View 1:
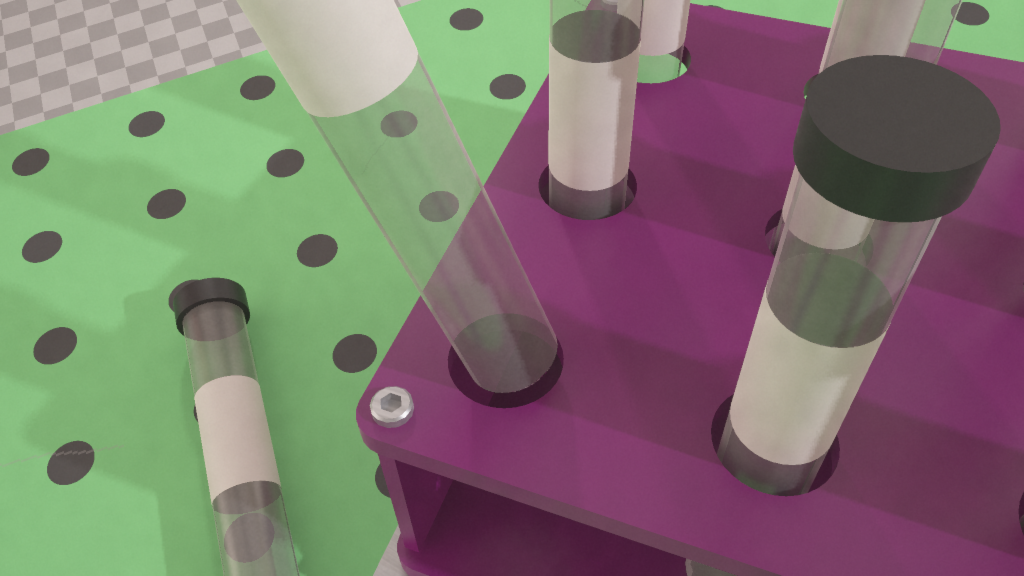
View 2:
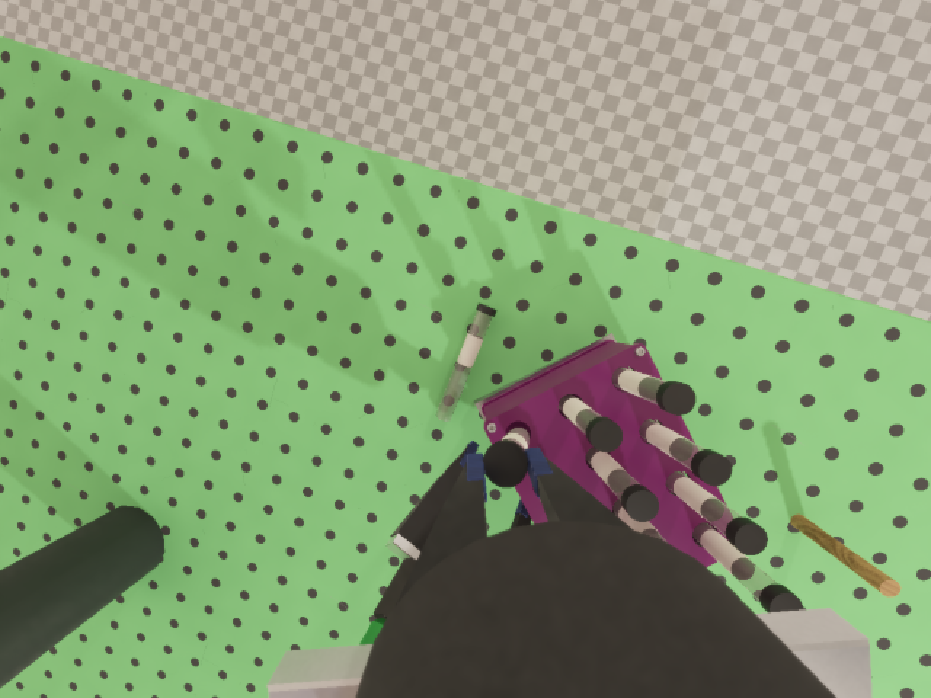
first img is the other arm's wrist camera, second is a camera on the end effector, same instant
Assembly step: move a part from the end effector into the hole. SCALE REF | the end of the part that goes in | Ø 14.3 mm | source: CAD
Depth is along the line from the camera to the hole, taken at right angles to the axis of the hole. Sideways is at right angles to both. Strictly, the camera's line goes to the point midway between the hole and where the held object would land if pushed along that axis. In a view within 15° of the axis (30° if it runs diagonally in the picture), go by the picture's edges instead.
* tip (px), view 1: (514, 357)
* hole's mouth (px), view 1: (505, 358)
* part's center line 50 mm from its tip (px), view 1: (371, 97)
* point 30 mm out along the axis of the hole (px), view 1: (497, 224)
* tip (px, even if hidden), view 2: (518, 437)
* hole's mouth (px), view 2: (518, 433)
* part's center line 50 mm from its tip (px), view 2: (514, 446)
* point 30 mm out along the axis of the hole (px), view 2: (525, 450)
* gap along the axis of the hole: 2.1 mm
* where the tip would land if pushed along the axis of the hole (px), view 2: (518, 436)
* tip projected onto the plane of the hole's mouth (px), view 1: (515, 365)
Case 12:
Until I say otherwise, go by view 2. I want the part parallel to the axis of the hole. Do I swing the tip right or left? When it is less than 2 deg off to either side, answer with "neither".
left
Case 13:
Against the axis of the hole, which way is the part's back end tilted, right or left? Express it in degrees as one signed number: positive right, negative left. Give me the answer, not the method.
-4.7
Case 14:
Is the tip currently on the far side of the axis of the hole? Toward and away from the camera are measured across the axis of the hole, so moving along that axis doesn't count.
yes
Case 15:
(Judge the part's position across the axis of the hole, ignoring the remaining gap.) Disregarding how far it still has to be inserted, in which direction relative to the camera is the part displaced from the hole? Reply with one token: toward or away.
away
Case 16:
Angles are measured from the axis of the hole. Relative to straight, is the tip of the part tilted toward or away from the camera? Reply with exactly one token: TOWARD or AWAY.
AWAY
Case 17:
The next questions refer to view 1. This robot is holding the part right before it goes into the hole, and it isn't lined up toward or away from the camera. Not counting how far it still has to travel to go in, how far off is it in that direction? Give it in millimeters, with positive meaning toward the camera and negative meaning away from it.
+1.4 mm
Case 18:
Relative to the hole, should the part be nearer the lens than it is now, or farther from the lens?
Farther
